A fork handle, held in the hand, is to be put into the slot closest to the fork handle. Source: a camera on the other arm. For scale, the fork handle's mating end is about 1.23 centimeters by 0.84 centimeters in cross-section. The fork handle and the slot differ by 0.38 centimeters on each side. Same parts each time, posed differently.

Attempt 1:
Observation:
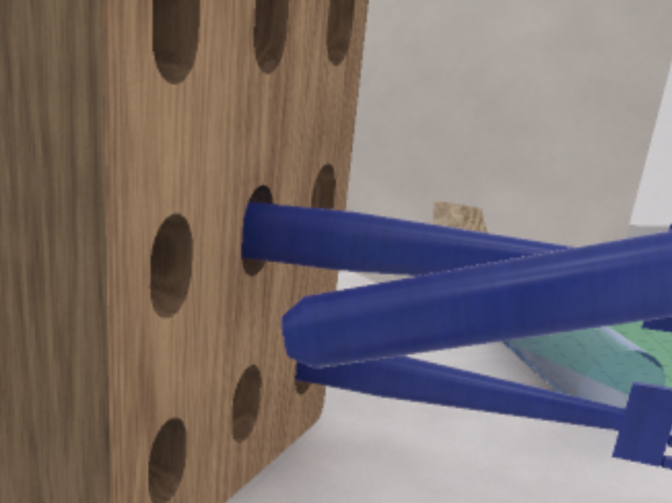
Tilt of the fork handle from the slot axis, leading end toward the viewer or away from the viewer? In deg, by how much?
9 deg toward
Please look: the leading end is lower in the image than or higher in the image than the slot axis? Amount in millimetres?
8.8 mm lower
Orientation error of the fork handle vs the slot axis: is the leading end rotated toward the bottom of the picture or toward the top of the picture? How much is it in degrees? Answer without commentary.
19 deg down
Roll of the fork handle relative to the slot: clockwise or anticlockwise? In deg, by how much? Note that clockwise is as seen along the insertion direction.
0 deg

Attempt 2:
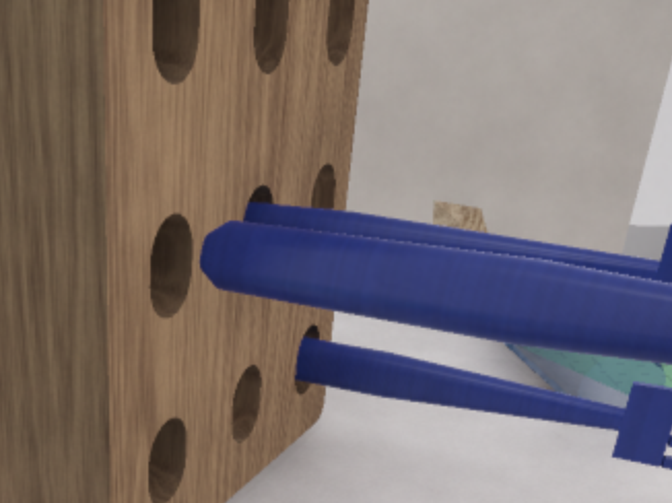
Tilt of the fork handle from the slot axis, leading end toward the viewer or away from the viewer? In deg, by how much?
8 deg away
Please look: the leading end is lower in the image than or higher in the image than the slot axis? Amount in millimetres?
3.5 mm higher
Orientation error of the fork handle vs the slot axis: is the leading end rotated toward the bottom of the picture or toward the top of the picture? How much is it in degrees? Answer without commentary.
1 deg up
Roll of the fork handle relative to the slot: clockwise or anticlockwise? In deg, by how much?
19 deg clockwise

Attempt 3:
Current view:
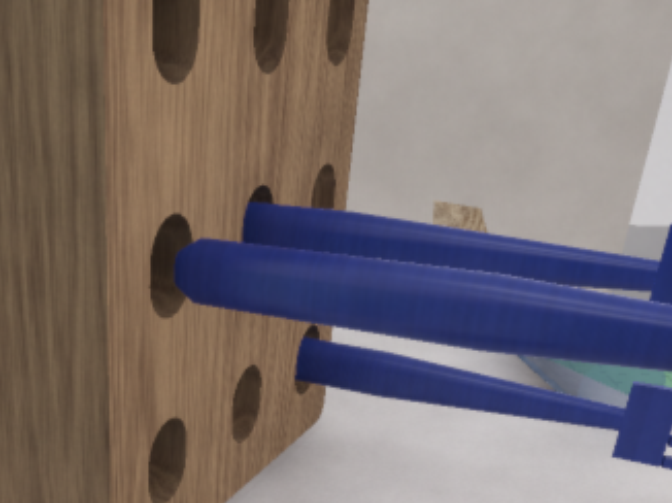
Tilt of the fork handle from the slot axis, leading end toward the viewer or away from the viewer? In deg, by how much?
0 deg
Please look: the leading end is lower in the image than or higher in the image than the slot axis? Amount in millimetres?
0.0 mm
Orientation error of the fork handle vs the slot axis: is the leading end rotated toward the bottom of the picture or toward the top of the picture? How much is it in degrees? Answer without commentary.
0 deg
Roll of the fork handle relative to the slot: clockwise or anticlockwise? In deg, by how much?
0 deg

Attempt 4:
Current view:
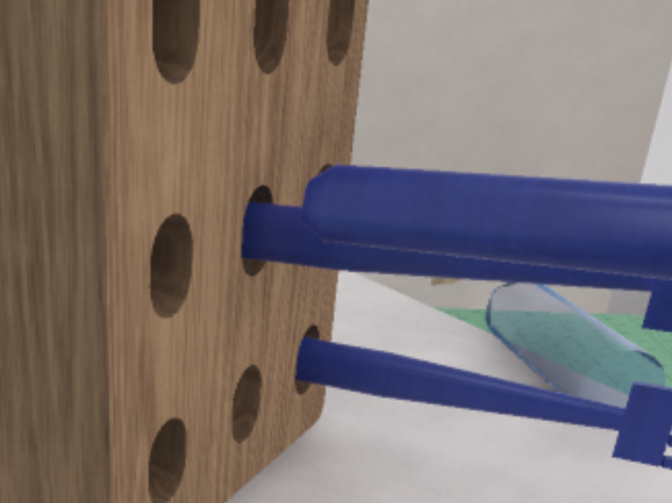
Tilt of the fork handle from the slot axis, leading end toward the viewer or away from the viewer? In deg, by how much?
0 deg
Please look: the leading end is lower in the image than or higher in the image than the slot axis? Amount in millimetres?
13.9 mm higher
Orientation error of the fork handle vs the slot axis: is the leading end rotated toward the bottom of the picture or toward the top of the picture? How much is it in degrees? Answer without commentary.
0 deg
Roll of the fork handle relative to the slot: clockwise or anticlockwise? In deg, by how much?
18 deg clockwise
